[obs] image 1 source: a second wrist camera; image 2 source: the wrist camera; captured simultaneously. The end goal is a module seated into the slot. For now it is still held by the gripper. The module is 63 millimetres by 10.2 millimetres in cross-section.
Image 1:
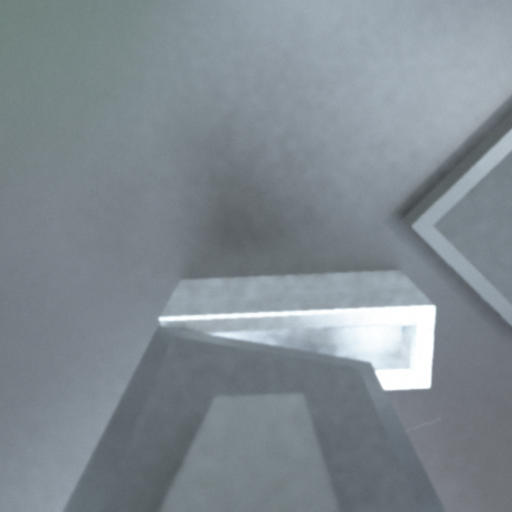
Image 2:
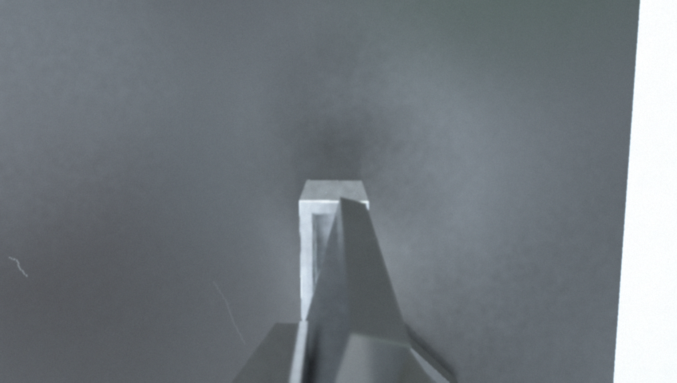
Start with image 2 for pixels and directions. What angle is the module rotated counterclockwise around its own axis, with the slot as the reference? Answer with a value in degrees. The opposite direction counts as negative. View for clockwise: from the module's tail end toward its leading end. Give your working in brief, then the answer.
Across its leading end, its midline runs from (319, 267) to (344, 272)
Matched to the slot, that would run from (319, 270) to (344, 270)
So it's rolled about 14° clockwise
So: -14

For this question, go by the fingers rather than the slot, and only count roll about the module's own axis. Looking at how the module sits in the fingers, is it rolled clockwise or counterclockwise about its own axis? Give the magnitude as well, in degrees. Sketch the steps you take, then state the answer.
Across its leading end, its midline runs from (319, 267) to (344, 272)
Square in the fingers, that would run from (319, 270) to (344, 270)
So it's rolled about 14° clockwise
So: 14° clockwise

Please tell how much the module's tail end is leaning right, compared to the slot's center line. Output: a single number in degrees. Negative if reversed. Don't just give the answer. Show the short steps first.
Leading end at (332, 270)
30 mm back along its center line: (332, 322)
If it were straight, that would be at (331, 321)
The difference has a component of 0.9 px right
At about 3.18 px/mm, that's 0.9 / 3.18 = 0.3 mm
Its tail end leans asin(0.3 / 30) = 1° that way, so its leading end points left
So: 1

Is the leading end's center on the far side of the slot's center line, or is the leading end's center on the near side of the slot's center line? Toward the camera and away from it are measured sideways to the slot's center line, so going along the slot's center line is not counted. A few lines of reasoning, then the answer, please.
Image 2: leading end at (332, 270), slot at (332, 290)
Image 1: leading end at (263, 359), slot at (298, 354)
Let g be the gap along the axis, d the offset away from image 2's camera, and s the offset to the right in image 2
s ≈ -0.4 mm
In image 2 it looks -8.0 mm out along the axis: 0.57 g + 0.82 d = -8.0
In image 1 it looks -10.4 mm across the axis (right is positive): 0.99 d + 0.12 s = -10.4
Solving: g = 1.0 mm, d = -10.5 mm
So: Near side

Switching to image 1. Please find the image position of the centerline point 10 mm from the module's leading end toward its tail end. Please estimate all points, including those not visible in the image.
(263, 378)

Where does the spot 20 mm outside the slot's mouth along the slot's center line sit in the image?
(304, 395)

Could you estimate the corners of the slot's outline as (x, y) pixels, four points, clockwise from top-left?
(181, 336), (413, 326), (411, 371), (186, 381)

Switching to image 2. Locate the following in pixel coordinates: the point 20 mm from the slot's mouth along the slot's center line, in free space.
(332, 324)

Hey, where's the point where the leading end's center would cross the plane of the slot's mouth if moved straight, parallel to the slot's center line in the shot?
(332, 268)

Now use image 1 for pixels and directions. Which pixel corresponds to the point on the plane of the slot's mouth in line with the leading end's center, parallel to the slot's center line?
(263, 357)

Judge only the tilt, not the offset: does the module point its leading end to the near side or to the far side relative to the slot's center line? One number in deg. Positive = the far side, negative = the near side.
1
